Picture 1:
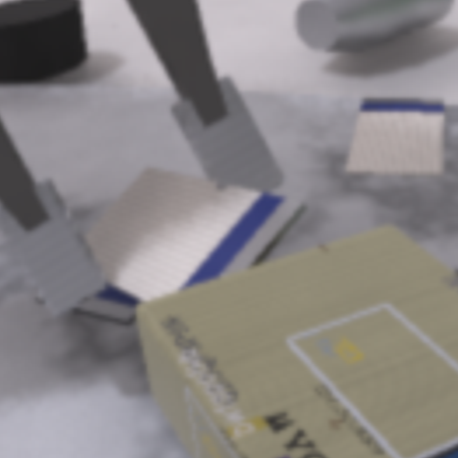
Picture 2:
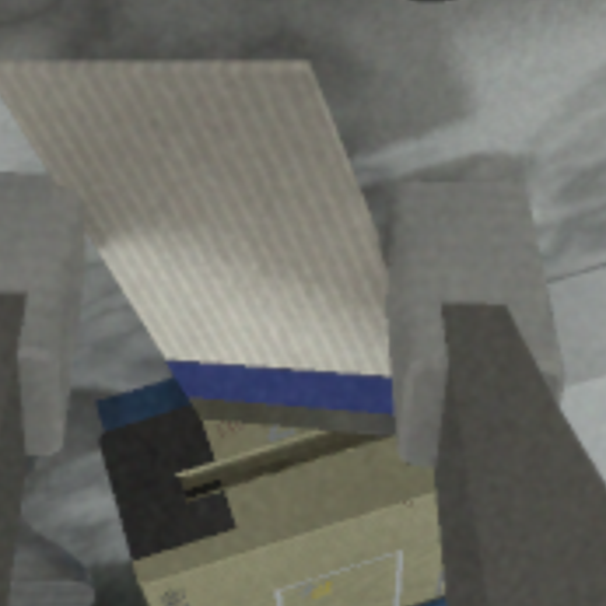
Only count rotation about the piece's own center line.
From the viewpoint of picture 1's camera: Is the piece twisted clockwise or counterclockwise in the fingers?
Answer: counterclockwise
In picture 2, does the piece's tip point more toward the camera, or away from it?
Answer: away
